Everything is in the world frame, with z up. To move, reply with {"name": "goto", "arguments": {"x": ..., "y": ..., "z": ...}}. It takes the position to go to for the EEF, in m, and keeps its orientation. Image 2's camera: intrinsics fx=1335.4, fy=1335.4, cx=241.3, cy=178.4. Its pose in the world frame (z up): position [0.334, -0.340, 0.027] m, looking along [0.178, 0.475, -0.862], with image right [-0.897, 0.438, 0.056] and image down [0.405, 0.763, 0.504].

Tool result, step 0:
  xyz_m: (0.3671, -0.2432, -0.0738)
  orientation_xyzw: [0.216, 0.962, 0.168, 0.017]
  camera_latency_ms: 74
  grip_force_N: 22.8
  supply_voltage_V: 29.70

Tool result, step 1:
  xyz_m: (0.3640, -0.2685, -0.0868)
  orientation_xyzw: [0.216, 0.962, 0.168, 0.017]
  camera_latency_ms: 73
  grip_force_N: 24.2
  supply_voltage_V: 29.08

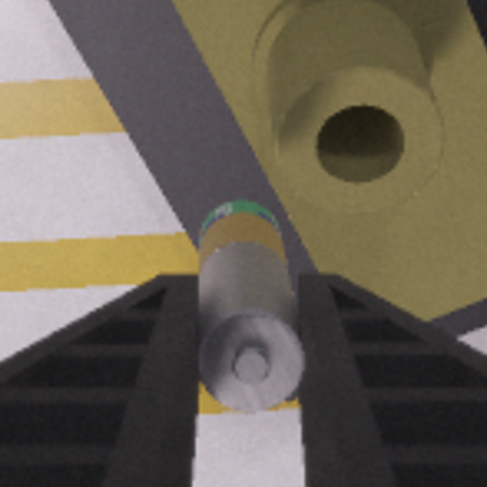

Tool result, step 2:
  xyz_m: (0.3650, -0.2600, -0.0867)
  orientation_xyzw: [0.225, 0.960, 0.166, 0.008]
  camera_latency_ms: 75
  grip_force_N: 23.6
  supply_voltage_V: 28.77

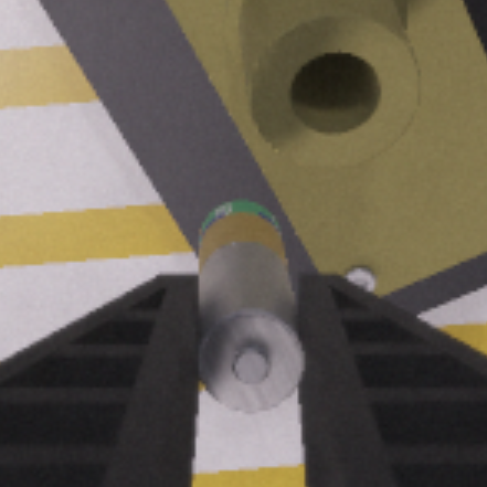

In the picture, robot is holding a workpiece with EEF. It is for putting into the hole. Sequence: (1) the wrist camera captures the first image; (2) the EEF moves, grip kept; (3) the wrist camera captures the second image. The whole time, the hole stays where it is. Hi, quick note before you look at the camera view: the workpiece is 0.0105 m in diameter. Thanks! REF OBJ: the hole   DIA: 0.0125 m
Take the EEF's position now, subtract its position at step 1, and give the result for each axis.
(0.0010, 0.0085, 0.0001)
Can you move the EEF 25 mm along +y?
{"name": "goto", "arguments": {"x": 0.3650, "y": -0.2350, "z": -0.0867}}
